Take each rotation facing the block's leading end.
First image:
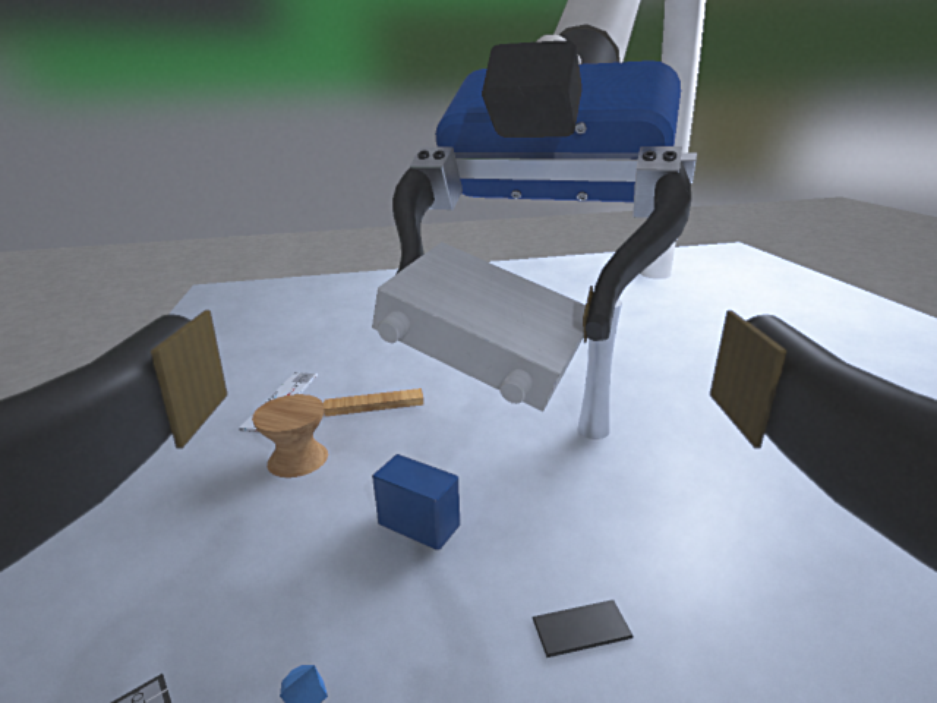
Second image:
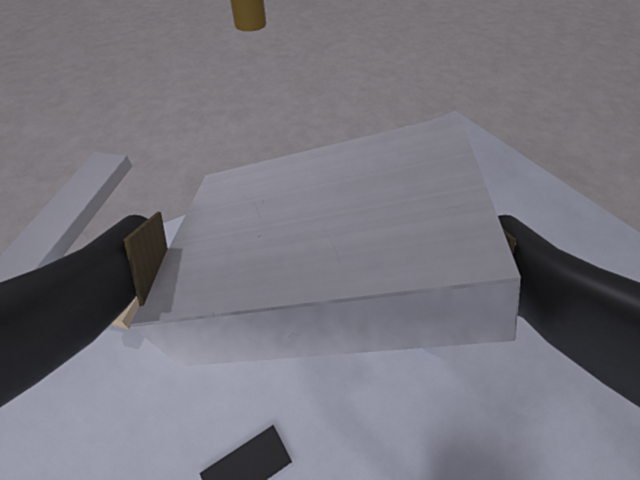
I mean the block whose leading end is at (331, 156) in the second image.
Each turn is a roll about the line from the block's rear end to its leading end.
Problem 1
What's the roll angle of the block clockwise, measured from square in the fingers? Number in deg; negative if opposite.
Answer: 18.1
